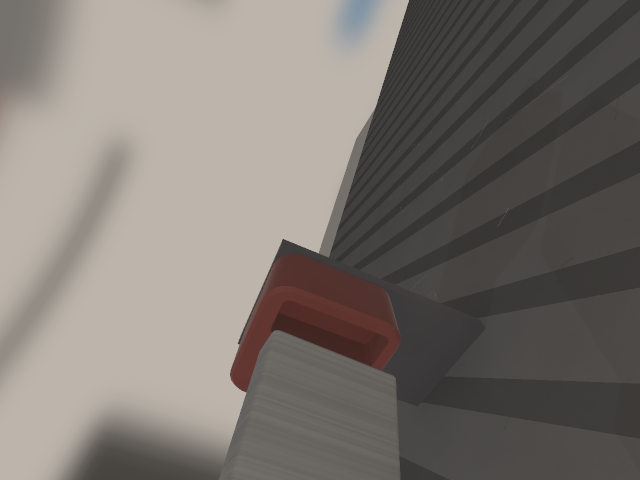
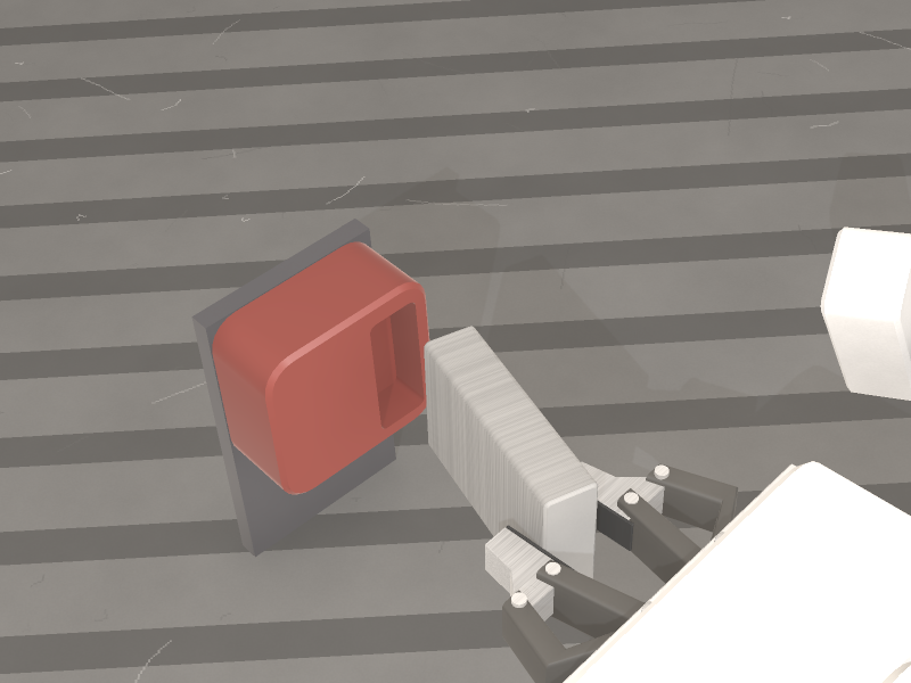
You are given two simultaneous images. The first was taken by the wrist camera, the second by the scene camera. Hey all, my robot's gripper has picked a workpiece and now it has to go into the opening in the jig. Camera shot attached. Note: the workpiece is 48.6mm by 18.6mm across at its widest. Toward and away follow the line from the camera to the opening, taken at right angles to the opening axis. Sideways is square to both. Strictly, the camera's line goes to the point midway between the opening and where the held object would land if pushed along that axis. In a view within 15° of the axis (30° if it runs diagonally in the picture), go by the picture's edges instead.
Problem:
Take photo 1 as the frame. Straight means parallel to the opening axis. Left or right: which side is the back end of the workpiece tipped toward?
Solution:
Left

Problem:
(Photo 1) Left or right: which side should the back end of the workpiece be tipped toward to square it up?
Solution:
Right

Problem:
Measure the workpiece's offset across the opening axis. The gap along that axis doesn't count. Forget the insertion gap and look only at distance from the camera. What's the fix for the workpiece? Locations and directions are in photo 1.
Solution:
Move it away from the camera.

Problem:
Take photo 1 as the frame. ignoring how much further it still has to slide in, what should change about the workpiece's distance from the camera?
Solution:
make it farther

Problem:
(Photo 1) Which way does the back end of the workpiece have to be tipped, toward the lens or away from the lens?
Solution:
Toward the lens

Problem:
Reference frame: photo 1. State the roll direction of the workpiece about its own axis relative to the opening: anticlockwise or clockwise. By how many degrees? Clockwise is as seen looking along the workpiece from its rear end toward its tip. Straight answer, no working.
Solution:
Clockwise, 2.3 degrees

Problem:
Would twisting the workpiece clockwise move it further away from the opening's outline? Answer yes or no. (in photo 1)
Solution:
Yes
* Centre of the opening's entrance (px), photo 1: (330, 335)
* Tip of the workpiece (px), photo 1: (327, 363)
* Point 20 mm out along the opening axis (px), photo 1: (330, 371)
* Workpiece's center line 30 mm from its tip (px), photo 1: (315, 454)
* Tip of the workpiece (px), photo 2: (449, 385)
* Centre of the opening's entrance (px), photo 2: (398, 366)
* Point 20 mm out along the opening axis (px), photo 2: (437, 397)
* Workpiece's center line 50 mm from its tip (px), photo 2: (523, 484)
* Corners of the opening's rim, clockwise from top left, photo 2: (369, 328), (415, 299), (424, 402), (382, 431)
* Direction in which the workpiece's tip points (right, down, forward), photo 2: [-0.46, -0.60, 0.65]
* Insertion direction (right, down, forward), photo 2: [-0.67, -0.50, 0.55]
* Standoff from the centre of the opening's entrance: 21 mm
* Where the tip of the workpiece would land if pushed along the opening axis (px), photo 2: (407, 353)
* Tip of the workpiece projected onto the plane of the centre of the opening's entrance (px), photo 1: (327, 325)

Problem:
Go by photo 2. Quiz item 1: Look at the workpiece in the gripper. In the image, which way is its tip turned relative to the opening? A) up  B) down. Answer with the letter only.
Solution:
A
